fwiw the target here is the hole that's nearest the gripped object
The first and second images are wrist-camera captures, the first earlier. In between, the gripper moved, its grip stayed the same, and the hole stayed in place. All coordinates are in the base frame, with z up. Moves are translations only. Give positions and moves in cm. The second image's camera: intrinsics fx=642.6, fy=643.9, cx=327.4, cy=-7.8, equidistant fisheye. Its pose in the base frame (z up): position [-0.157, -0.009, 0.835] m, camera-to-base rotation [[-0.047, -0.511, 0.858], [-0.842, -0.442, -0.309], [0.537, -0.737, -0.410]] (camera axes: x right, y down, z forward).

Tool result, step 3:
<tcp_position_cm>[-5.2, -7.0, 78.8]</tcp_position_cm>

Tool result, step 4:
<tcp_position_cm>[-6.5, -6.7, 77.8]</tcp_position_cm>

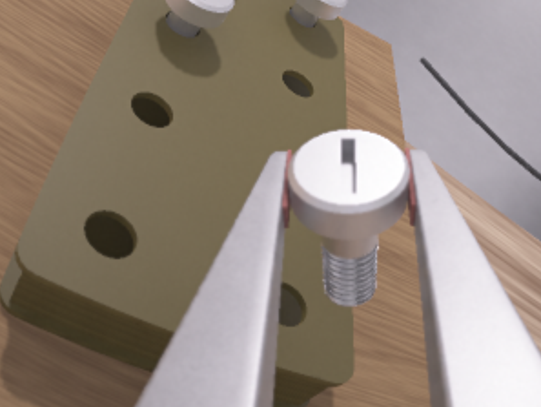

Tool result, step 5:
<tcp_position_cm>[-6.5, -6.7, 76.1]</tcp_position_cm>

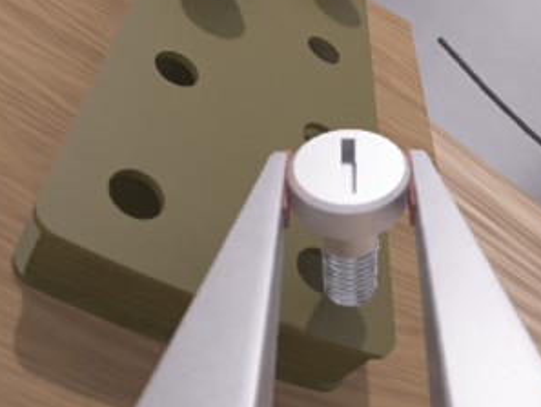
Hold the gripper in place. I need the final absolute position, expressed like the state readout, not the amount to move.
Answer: [-6.5, -6.7, 76.1]
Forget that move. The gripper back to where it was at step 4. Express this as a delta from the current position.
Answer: [0.0, 0.0, 1.7]
